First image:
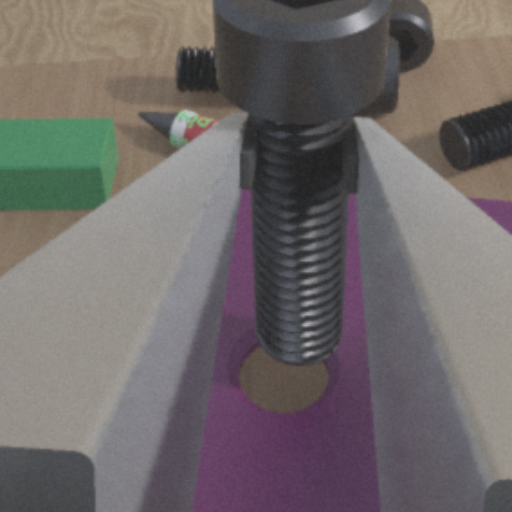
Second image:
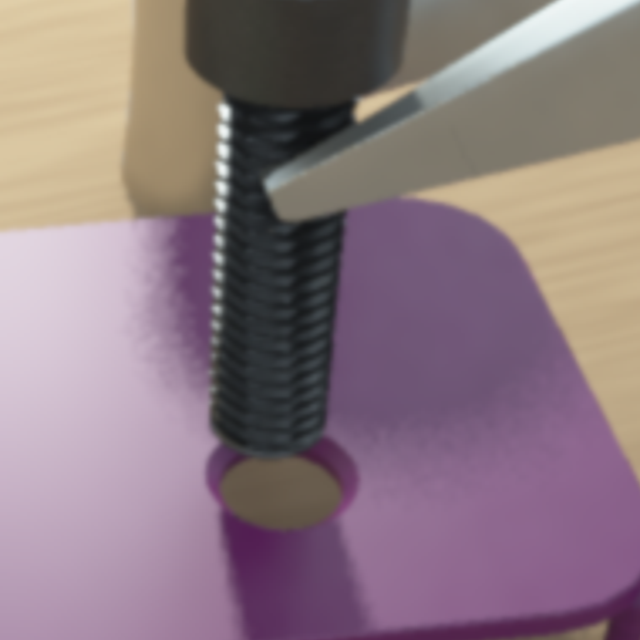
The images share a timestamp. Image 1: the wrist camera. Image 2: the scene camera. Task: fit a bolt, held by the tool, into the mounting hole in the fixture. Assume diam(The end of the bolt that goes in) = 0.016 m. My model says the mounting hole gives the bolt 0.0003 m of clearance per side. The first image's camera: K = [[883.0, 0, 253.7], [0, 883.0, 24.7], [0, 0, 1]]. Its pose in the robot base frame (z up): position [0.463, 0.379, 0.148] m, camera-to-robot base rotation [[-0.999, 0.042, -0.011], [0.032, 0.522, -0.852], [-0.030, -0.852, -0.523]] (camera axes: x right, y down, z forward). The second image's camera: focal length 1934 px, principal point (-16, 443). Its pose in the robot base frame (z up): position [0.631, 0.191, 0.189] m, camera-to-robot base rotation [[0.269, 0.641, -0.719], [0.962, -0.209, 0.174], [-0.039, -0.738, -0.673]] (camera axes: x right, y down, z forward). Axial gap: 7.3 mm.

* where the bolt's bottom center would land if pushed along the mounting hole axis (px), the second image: (263, 463)
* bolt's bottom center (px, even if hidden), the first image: (299, 331)
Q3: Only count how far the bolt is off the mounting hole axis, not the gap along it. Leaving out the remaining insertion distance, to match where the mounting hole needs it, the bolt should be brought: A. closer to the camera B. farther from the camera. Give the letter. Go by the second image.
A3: A
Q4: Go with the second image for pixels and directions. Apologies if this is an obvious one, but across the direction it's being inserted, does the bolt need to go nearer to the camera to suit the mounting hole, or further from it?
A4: nearer
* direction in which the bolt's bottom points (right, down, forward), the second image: [0.04, 0.74, 0.67]
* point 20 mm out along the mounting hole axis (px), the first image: (282, 289)
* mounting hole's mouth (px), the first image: (283, 365)
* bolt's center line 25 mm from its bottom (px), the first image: (299, 229)
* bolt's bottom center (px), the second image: (266, 423)
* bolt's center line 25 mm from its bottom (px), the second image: (277, 271)
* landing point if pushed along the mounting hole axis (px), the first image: (299, 357)
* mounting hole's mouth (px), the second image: (281, 475)
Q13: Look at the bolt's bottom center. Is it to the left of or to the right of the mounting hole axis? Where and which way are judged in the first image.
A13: right
